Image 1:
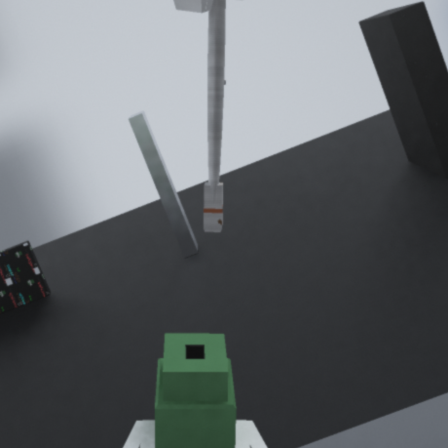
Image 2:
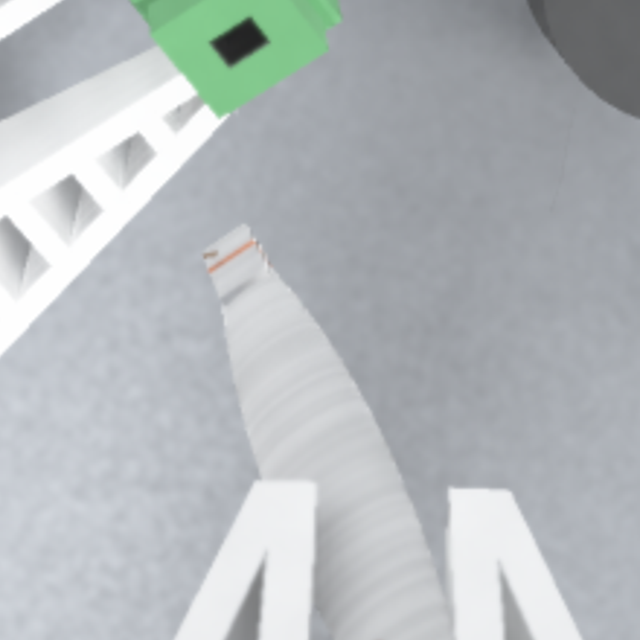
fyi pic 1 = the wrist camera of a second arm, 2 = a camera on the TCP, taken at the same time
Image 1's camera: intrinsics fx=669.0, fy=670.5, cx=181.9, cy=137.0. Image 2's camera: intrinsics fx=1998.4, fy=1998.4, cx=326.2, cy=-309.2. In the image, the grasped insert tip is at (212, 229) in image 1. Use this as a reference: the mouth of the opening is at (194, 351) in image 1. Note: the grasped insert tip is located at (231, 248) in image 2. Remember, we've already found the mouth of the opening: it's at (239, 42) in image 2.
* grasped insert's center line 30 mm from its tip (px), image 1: (216, 59)
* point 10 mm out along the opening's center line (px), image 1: (195, 304)
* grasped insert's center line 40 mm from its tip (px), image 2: (354, 535)
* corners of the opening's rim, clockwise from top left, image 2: (210, 42), (249, 17), (269, 42), (229, 67)
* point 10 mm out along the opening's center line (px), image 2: (245, 94)
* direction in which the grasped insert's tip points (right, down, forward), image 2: [-0.26, -0.23, 0.94]
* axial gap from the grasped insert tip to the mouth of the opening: 27.1 mm
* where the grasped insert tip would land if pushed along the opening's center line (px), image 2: (217, 88)
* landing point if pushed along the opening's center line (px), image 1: (211, 365)
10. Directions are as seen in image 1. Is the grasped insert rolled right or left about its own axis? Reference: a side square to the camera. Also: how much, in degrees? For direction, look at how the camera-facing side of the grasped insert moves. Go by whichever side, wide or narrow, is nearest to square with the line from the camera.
left, 2 degrees
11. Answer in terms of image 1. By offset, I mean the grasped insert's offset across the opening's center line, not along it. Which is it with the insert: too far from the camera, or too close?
Too close to the camera, 4.7 mm.
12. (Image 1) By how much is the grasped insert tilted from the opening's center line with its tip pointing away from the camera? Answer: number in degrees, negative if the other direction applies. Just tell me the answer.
-11
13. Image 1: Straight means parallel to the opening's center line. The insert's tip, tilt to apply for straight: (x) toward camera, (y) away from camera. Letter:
y
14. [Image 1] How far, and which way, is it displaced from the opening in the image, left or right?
3.1 mm right
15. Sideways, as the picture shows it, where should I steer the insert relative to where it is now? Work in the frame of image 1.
Further left
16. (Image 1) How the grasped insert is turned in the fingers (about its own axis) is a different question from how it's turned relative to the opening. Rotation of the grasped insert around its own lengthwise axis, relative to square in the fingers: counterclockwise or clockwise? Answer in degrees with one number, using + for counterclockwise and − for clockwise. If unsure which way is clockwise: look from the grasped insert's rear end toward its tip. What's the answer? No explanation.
32
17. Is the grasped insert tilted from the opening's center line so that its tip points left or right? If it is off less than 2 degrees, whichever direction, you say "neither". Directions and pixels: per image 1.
neither
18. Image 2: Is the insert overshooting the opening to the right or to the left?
left
